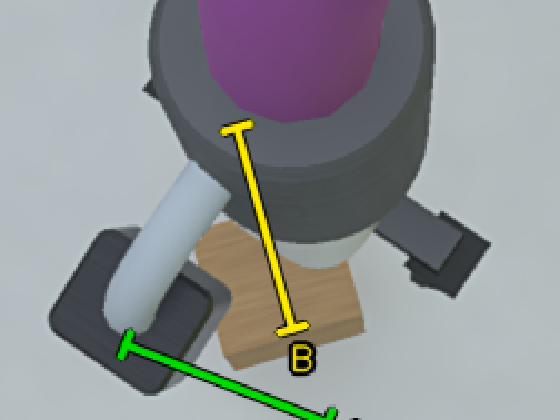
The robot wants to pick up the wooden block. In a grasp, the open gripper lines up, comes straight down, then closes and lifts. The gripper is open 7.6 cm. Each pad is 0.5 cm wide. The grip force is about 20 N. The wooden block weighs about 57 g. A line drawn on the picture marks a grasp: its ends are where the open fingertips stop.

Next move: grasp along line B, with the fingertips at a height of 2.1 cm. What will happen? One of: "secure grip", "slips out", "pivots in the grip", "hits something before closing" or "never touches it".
hits something before closing
